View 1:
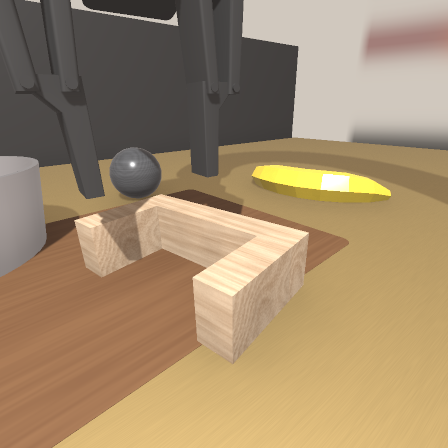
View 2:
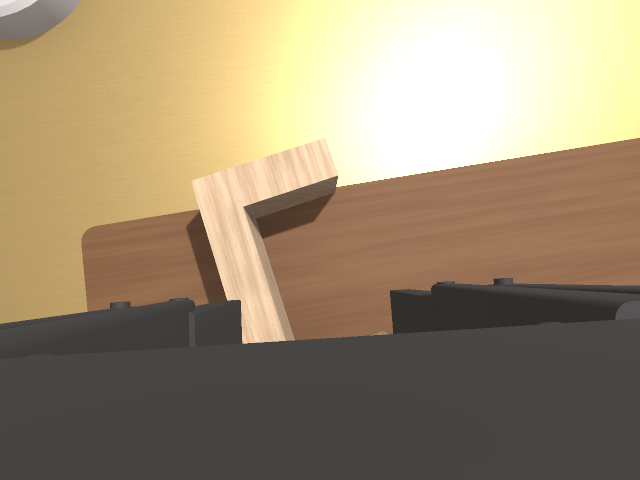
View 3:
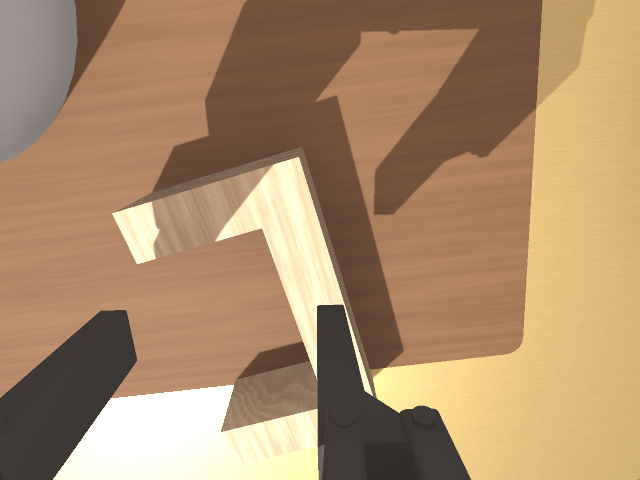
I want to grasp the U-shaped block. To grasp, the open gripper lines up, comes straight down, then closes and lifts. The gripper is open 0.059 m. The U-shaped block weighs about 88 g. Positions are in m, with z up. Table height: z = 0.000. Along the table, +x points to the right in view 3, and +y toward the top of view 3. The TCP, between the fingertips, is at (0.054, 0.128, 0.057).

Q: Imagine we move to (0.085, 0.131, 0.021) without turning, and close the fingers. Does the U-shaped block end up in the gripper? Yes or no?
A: Yes

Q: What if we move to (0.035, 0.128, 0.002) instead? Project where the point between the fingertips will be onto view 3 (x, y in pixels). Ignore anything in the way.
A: (211, 265)

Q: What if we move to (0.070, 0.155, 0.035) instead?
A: (279, 232)

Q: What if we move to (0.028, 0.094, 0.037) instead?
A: (177, 378)

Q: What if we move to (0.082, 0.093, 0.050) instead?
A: (314, 406)
